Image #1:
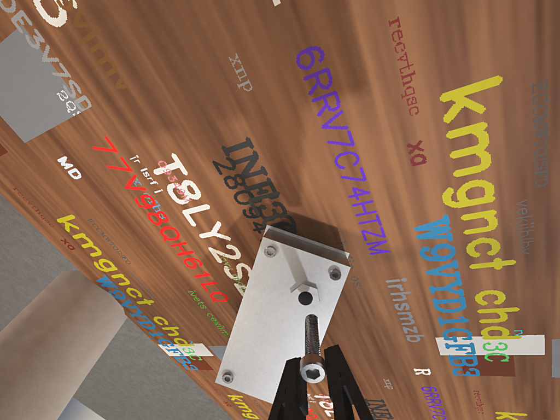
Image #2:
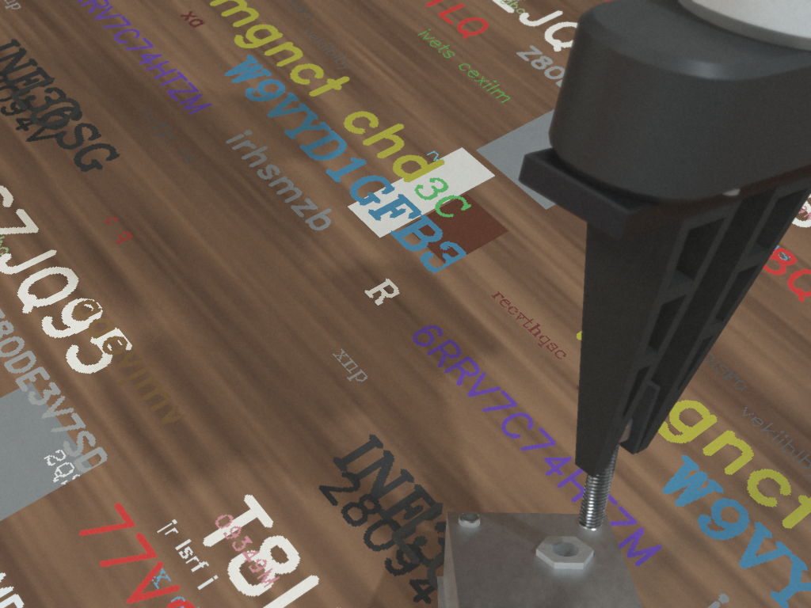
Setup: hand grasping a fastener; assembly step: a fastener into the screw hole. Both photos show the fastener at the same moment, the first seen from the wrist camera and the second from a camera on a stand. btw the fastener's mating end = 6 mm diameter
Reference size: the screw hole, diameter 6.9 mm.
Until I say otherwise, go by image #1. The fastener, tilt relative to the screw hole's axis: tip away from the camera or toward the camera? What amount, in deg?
Toward, 8°

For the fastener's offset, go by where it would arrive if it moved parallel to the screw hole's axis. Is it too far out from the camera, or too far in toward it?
Too far out from the camera, 5.4 mm.

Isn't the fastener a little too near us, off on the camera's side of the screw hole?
No

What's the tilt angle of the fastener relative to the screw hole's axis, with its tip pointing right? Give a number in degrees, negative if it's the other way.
-1
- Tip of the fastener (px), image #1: [311, 319]
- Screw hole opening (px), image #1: [305, 298]
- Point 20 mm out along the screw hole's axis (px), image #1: [304, 318]
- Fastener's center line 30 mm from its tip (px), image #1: [312, 371]
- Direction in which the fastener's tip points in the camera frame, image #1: [0.08, -0.29, 0.95]
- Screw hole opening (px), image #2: [565, 549]
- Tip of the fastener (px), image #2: [589, 523]
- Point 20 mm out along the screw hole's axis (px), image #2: [571, 477]
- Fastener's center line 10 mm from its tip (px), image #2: [596, 489]
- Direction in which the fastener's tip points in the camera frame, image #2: [-0.10, 0.89, 0.45]
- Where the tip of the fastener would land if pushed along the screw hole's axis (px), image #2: [586, 558]
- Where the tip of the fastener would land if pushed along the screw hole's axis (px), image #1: [311, 309]

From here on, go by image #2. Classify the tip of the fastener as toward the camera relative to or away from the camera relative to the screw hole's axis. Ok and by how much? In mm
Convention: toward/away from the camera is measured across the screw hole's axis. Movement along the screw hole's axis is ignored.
Toward, 3.1 mm
